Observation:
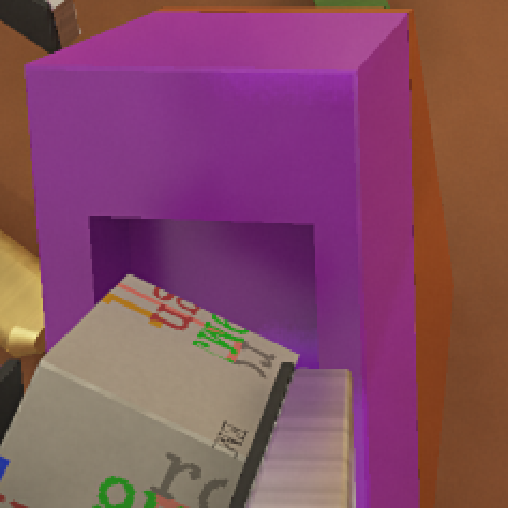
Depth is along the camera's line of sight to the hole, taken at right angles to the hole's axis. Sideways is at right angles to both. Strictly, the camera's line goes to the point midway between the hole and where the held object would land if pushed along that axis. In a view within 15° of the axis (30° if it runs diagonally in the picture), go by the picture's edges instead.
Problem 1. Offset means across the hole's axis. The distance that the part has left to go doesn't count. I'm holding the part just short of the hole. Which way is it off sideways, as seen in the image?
Right.
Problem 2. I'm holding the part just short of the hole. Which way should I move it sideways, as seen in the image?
Left.
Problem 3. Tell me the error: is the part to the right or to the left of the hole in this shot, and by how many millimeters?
To the right, 1.6 millimeters
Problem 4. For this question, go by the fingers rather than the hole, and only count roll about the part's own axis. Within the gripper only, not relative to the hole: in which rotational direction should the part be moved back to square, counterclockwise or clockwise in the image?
Counterclockwise
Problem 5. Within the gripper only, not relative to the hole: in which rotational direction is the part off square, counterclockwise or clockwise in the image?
Clockwise
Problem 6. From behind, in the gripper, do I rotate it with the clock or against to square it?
against
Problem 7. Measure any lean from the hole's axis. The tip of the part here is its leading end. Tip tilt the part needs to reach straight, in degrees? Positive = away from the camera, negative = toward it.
-9.6°
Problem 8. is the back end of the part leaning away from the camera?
no
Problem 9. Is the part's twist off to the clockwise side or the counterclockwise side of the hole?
clockwise
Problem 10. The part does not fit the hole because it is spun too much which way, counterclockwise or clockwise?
clockwise
